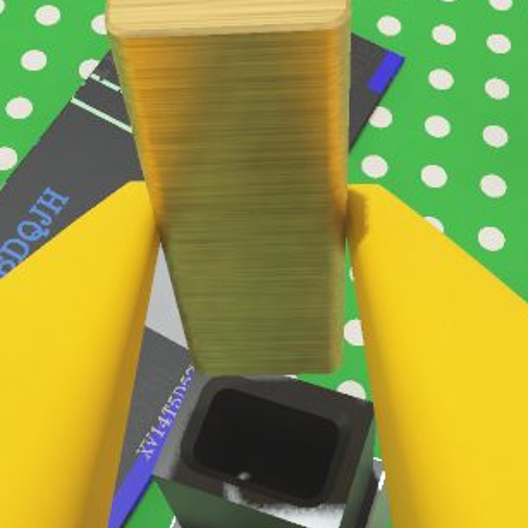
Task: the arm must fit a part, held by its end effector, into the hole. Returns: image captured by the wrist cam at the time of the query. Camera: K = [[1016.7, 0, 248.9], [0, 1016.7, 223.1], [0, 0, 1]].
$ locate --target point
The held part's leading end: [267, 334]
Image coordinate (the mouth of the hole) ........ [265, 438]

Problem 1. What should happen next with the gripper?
Tilt the part's back end 3° towards the camera, pivoting on its tip. Roll it 20° clockwise, as seen from its back end. Move the part 3 mm left and 7 mm towards the camera. Then guide it straight in.
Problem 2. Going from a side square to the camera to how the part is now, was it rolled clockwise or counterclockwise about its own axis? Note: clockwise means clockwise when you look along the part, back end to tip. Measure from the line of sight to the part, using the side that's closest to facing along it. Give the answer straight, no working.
Clockwise
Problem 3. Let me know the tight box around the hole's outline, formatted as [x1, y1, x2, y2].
[186, 380, 344, 501]
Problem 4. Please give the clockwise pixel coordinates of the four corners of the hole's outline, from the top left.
[217, 380], [344, 419], [317, 501], [186, 457]
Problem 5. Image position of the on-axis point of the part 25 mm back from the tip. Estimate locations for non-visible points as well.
[257, 249]
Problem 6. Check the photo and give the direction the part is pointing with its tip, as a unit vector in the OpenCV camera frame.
[0.07, 0.55, 0.83]
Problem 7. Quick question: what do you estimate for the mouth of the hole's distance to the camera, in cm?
18.1 cm
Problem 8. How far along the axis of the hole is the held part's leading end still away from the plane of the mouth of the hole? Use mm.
26 mm
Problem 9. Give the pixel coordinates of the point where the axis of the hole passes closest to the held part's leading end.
[253, 381]
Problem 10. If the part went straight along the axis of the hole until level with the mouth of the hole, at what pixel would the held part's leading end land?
[277, 396]
